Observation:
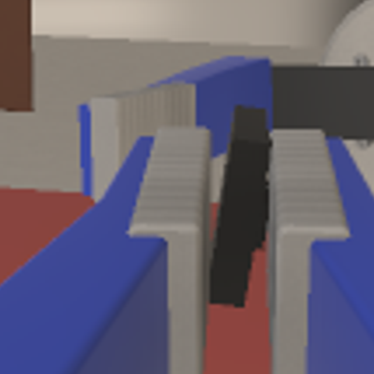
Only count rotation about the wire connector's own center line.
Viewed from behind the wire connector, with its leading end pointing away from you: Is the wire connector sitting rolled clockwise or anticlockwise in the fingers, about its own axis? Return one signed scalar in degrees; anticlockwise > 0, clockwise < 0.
-8
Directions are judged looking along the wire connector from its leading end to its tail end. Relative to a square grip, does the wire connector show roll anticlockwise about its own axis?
yes
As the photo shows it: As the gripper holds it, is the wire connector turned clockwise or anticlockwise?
clockwise
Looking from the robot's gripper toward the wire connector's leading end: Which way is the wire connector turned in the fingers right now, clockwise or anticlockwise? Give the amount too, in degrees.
clockwise, 8 degrees
